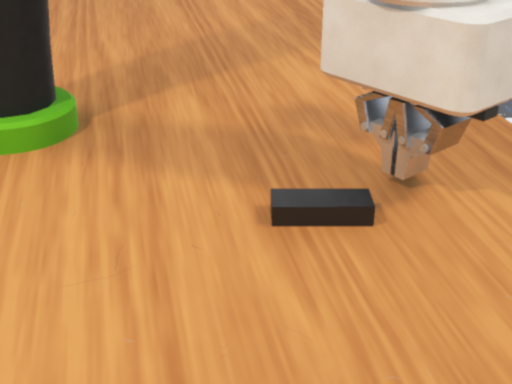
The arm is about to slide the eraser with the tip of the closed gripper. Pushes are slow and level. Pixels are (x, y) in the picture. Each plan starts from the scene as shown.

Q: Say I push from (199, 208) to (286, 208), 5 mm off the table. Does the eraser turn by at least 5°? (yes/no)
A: no

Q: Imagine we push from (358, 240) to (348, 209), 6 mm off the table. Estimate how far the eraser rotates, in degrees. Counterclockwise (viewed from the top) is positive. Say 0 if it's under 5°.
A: 34

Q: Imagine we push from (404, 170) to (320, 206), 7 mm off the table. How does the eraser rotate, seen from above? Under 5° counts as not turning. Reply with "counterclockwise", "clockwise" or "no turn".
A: clockwise
